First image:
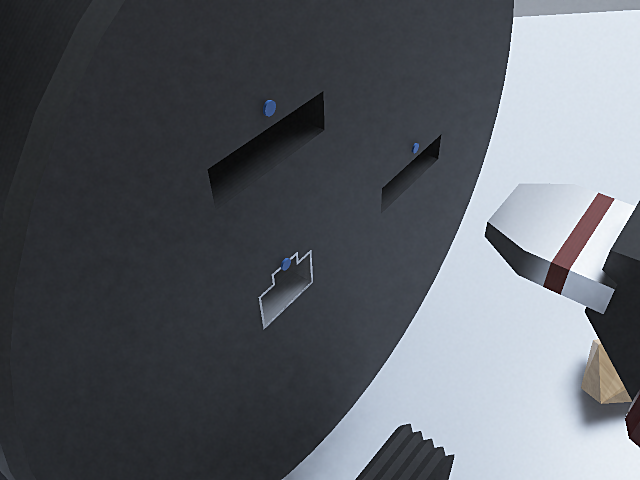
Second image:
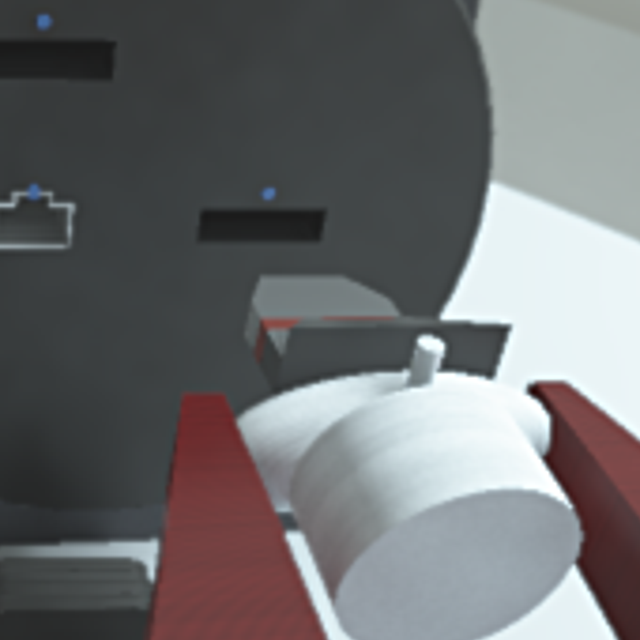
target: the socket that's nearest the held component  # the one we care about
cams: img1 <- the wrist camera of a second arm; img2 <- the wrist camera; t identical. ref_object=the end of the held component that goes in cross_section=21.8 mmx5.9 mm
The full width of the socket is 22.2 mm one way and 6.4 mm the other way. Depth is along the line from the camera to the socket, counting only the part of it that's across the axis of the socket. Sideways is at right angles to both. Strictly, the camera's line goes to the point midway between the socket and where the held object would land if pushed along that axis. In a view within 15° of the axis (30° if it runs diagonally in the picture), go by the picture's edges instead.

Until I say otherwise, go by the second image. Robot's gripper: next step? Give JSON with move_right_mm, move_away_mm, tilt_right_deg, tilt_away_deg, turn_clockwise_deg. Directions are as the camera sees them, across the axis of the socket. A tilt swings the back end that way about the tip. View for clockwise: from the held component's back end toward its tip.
{"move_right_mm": 0.0, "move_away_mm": 0.0, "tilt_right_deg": 0, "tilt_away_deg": 0, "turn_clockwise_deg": 0}
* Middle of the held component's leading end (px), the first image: (502, 209)
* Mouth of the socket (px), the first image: (412, 172)
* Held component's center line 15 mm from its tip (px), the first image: (582, 242)
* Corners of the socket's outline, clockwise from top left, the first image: (382, 188), (441, 134), (438, 159), (380, 214)
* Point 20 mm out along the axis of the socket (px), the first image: (505, 210)
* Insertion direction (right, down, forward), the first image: [-0.79, -0.40, 0.47]
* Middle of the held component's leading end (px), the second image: (299, 286)
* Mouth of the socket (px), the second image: (262, 225)
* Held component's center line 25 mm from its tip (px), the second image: (357, 384)
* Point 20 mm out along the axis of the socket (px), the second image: (301, 288)
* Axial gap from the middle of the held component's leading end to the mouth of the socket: 19.4 mm
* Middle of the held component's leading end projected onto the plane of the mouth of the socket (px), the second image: (262, 225)
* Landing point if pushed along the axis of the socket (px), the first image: (412, 172)
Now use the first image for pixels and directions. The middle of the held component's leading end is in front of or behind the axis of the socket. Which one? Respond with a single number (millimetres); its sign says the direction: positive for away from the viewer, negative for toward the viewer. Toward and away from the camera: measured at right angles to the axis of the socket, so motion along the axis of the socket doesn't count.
0.0
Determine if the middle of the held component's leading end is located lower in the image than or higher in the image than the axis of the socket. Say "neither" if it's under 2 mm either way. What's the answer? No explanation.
neither
